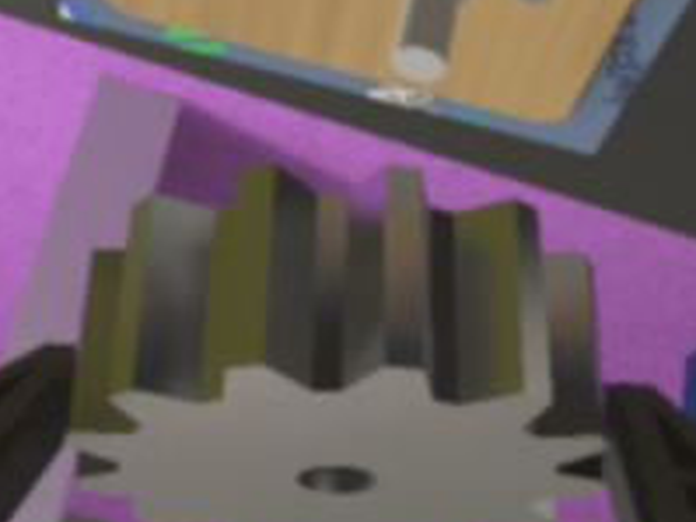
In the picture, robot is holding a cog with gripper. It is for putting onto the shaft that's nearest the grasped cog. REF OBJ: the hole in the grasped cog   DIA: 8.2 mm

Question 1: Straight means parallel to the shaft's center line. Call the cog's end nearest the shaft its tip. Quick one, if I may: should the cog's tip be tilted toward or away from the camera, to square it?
Toward
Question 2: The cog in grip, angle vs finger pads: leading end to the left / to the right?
left
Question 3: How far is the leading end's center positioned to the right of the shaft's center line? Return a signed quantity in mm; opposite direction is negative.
-2.6
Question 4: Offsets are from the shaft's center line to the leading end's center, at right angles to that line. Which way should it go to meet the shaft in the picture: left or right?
Right
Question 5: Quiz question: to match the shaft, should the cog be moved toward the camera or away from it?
Toward it
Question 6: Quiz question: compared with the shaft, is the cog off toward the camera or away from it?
Away from it
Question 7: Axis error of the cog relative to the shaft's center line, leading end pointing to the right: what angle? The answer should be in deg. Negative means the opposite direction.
-10
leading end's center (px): (340, 304)
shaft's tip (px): (418, 65)
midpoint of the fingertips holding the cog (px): (343, 392)
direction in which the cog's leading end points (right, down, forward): [-0.05, -0.84, 0.54]
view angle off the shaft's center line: 54 degrees
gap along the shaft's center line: 28.7 mm
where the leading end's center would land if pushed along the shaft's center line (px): (390, 82)
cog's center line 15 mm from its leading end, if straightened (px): (312, 438)
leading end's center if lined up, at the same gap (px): (369, 291)
